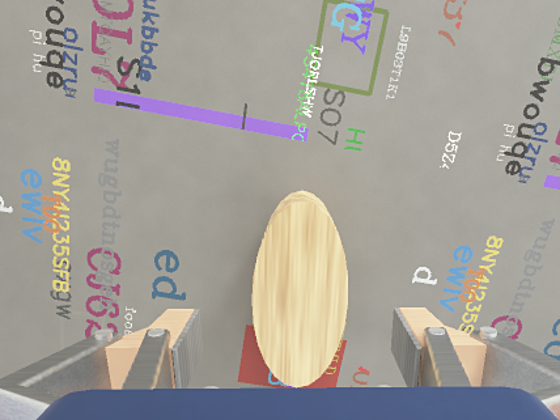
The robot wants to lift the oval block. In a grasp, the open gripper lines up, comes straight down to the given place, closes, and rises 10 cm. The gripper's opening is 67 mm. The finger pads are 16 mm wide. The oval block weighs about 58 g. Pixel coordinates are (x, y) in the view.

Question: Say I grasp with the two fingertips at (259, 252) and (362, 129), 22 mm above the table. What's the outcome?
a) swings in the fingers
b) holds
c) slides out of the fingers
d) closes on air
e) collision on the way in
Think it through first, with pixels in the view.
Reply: Way in: a finger hits the oval block at (256, 262).
Answer: e
